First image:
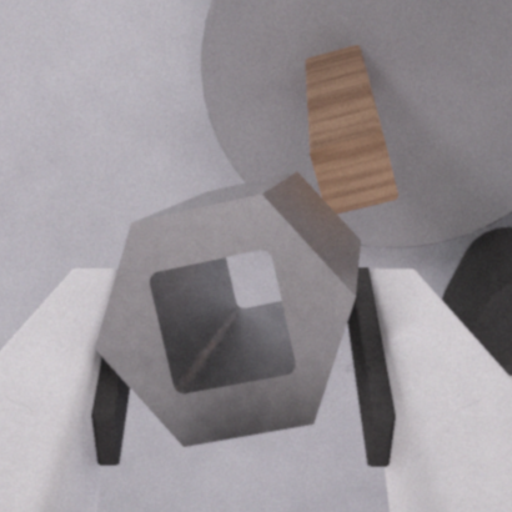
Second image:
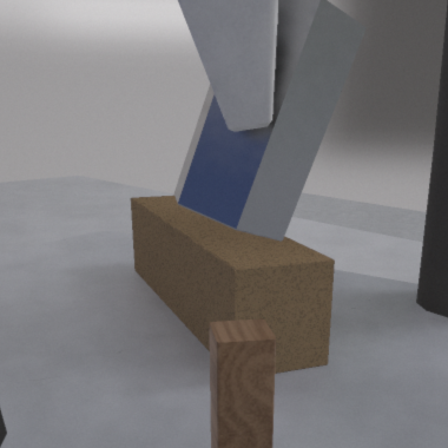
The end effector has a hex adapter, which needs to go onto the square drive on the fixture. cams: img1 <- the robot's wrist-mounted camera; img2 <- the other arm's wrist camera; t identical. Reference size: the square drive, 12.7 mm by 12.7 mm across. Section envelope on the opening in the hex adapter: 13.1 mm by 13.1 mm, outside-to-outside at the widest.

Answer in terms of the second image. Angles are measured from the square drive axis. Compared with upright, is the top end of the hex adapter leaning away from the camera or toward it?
away

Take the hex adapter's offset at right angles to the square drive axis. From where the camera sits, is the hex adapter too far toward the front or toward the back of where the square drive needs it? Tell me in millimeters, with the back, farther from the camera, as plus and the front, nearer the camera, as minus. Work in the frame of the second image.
+14.2 mm

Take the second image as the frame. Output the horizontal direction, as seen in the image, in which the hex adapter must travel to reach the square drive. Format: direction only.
right

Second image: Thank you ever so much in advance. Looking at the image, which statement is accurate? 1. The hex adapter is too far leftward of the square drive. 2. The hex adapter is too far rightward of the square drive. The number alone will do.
1

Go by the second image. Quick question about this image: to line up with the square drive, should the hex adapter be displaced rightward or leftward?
It should be displaced rightward.

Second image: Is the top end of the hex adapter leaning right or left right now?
Right
